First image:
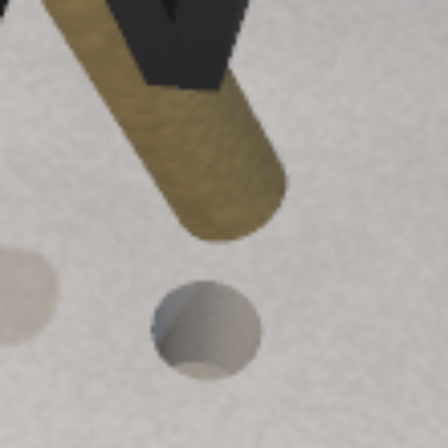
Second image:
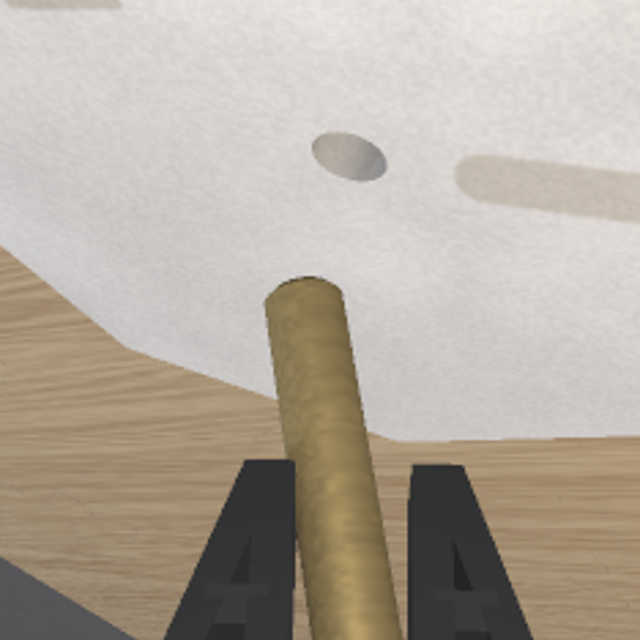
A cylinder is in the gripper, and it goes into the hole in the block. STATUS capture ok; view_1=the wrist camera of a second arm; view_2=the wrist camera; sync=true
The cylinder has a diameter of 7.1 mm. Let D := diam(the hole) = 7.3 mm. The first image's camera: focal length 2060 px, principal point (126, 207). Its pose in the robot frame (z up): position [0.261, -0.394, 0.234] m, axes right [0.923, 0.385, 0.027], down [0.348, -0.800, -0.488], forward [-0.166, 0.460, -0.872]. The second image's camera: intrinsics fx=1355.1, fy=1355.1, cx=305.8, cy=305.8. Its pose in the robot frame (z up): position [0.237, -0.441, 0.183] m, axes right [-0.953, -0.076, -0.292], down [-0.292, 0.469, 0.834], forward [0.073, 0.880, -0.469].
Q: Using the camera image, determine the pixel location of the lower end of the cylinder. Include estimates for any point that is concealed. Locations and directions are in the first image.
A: (235, 201)

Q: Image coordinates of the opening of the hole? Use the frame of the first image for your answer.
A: (206, 330)

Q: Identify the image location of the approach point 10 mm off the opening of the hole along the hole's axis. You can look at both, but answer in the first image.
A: (216, 259)

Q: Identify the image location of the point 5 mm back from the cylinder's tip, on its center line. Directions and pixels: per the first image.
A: (207, 152)

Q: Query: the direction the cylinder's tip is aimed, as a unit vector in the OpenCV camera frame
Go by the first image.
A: [0.37, 0.57, 0.73]

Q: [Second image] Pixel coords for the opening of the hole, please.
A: (349, 157)

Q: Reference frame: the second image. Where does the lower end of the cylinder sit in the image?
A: (302, 292)

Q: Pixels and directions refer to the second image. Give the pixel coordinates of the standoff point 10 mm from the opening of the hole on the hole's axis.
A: (318, 244)

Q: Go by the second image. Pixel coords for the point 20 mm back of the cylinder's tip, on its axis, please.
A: (335, 500)

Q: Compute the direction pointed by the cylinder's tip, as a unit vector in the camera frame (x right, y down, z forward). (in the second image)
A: [-0.14, -0.87, 0.48]

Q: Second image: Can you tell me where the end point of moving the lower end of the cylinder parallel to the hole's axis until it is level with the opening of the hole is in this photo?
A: (345, 169)

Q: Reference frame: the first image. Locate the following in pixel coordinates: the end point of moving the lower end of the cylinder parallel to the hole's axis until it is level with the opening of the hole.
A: (219, 304)

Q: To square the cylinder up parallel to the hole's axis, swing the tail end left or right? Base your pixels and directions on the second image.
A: Left

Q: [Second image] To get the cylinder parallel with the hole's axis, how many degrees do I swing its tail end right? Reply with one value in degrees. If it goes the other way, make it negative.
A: -24.6

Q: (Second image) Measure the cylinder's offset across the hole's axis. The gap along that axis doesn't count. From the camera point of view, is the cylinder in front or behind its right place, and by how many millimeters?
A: Behind, 2.1 mm

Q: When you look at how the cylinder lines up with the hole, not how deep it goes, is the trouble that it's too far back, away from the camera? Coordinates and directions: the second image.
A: Yes

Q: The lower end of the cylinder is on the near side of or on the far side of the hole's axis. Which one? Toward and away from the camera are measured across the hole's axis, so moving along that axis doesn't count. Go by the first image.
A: Far side

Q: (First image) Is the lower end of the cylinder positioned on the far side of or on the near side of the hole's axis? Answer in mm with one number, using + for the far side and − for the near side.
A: +2.0
